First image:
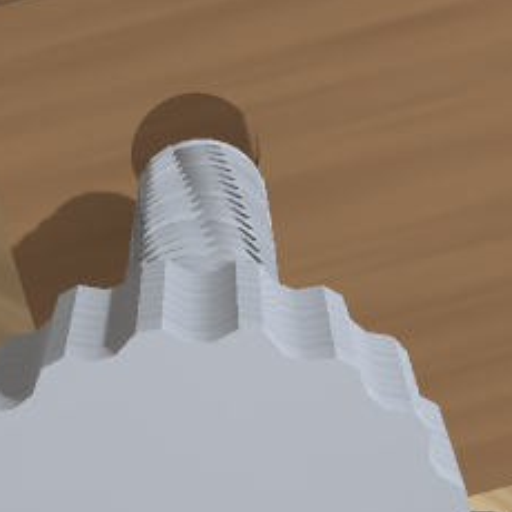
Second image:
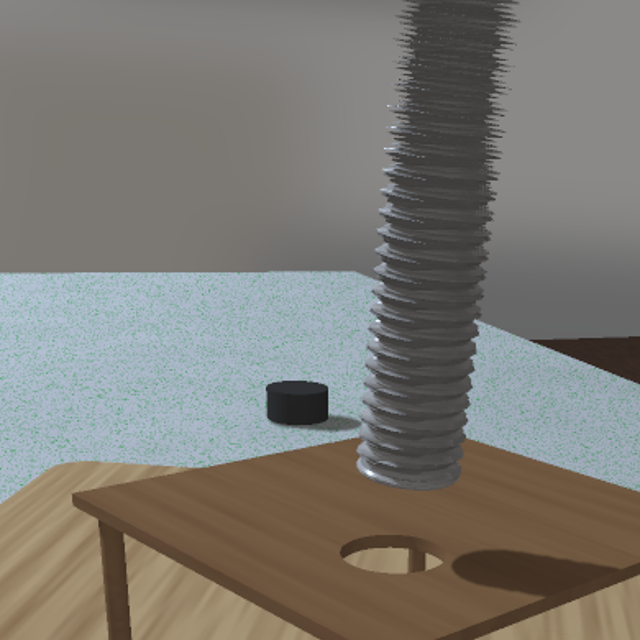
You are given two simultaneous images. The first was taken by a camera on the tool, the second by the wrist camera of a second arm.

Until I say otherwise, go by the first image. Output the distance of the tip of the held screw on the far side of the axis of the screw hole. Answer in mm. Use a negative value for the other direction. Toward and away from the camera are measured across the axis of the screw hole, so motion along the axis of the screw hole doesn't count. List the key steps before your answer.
The first image: tip at (201, 199), screw hole at (195, 155)
The second image: tip at (408, 472), screw hole at (393, 553)
Let g be the gap along the axis, d the offset away from the first image's camera, and s the offset to the right in the first image
s ≈ -0.6 mm
In the first image it looks 6.6 mm out along the axis: 0.27 g + 0.96 d = 6.6
In the second image it looks 15.1 mm out along the axis: 0.93 g + 0.24 d + 0.27 s = 15.1
Solving: g = 15.8 mm, d = 2.4 mm
Answer: 2.4
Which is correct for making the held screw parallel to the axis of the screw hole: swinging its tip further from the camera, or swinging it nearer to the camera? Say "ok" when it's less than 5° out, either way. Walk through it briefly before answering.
Tip at (201, 199)
50 mm back along its center line: (201, 337)
If it were straight, that would be at (231, 321)
The difference has a component of 9.4 px further from the camera
At about 7.9 px/mm, that's 9.4 / 7.9 = 1.2 mm
Its back end leans asin(1.2 / 50) = 1° that way, so its tip points nearer to the camera
Answer: ok
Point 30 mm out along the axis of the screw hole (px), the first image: (209, 211)
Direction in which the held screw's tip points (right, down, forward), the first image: [0.00, -0.33, 0.94]
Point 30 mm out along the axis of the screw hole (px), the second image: (398, 397)
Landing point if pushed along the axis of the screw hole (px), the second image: (405, 551)
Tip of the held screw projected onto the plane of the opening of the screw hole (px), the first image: (195, 170)
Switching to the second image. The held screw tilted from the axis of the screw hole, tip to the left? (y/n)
Yes
